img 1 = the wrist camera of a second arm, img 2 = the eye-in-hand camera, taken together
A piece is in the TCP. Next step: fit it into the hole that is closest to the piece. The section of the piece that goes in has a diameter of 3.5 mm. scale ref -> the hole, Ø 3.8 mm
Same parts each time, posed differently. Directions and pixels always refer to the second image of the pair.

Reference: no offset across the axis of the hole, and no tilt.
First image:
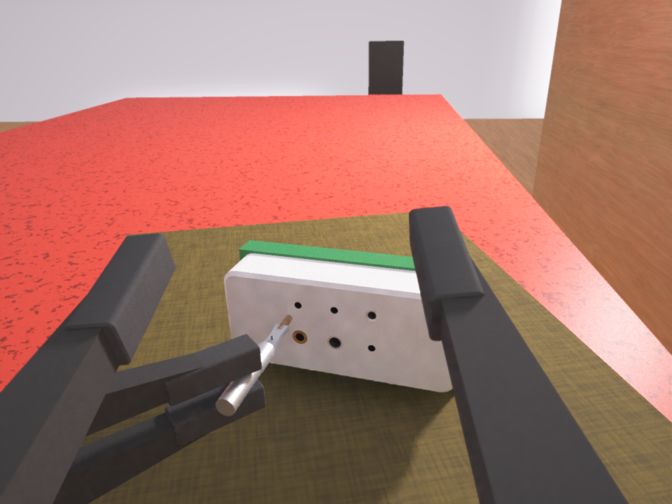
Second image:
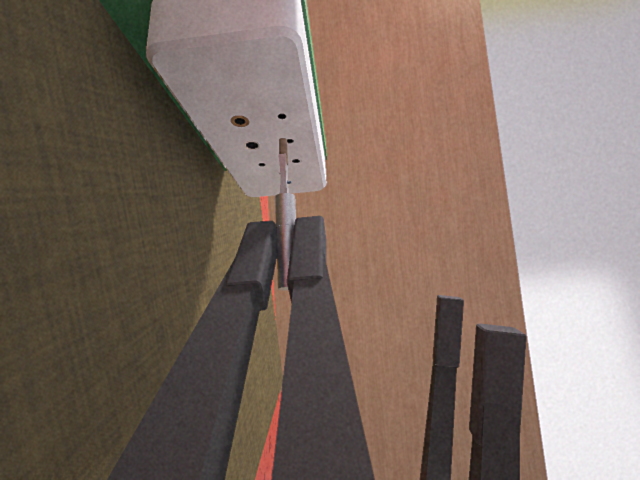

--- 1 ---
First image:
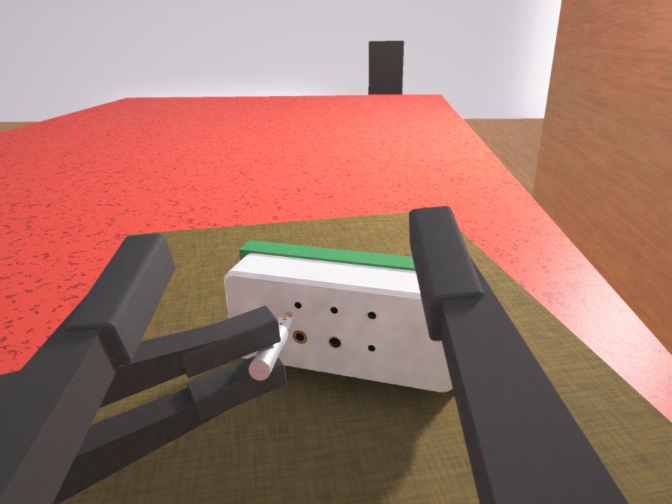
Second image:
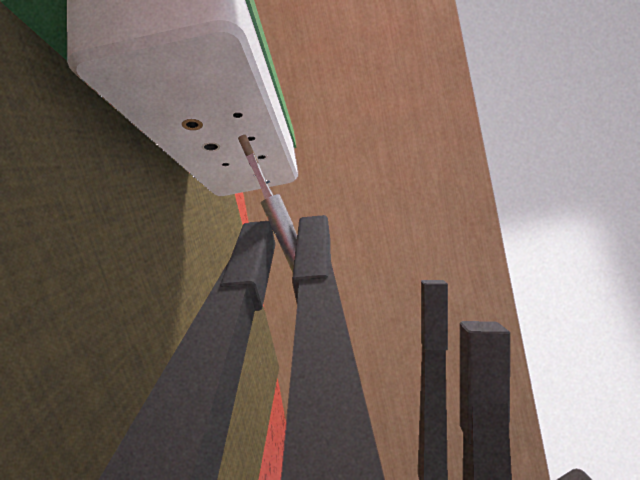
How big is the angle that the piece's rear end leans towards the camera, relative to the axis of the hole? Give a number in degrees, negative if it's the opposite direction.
-9.2
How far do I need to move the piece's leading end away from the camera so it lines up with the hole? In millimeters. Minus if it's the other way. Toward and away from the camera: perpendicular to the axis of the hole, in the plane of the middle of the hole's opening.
0.9
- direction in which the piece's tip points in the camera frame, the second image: [-0.41, -0.91, 0.01]

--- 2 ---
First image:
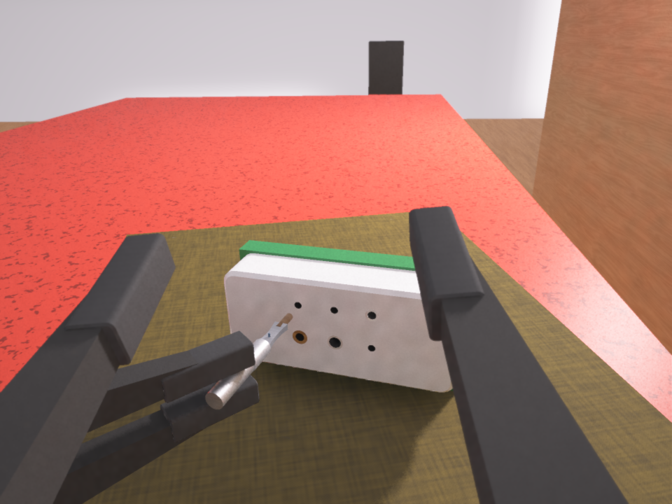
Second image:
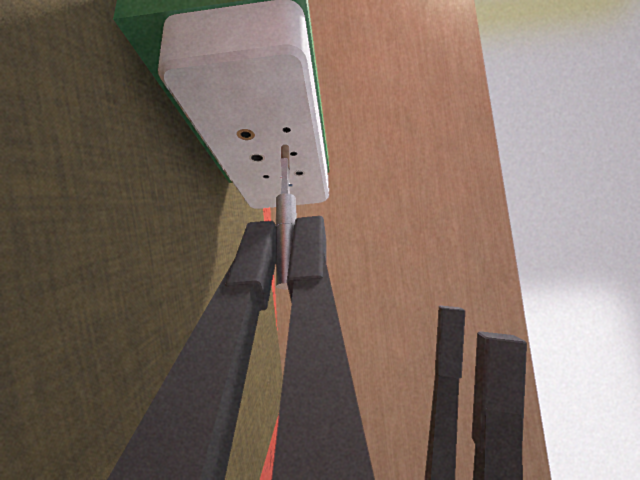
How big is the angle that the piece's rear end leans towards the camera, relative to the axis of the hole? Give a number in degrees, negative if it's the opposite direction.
4.8
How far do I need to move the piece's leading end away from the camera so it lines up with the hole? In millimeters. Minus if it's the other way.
0.6
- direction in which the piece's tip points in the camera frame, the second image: [-0.05, -0.91, 0.42]

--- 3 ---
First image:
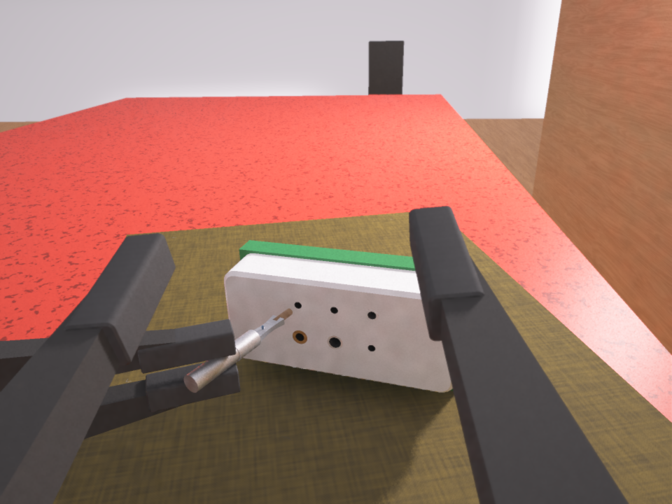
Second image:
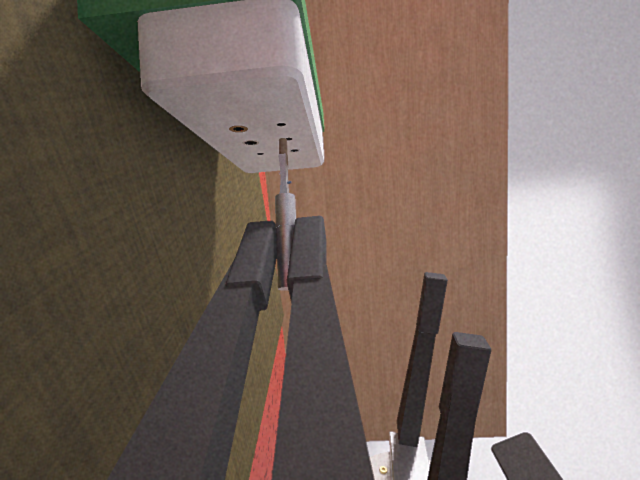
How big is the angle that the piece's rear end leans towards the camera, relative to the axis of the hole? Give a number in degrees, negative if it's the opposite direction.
15.3
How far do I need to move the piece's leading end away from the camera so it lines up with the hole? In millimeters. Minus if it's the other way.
1.5
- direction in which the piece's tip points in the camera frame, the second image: [-0.06, -0.95, 0.30]
